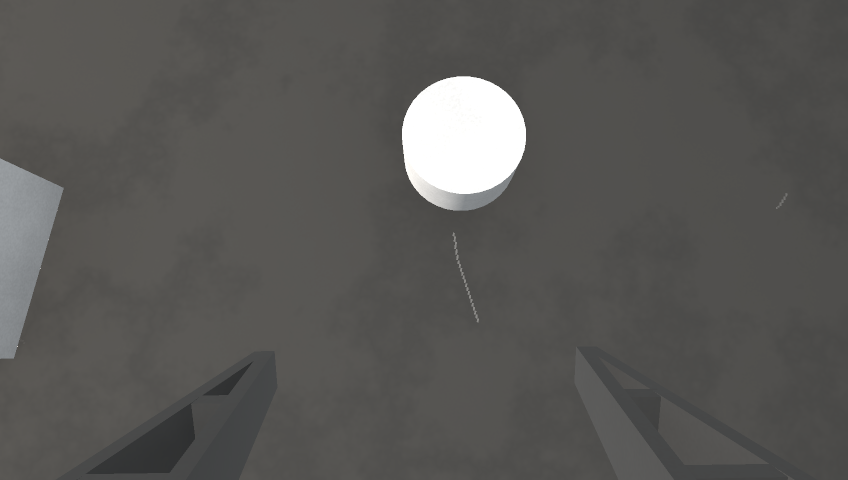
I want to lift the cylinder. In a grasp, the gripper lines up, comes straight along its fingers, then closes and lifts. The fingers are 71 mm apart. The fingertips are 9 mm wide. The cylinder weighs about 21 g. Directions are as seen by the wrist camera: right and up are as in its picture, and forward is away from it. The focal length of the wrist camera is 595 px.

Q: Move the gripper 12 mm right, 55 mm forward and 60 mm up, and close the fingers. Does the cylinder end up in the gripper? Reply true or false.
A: true

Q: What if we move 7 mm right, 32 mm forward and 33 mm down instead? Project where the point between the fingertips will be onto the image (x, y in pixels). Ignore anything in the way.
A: (448, 458)
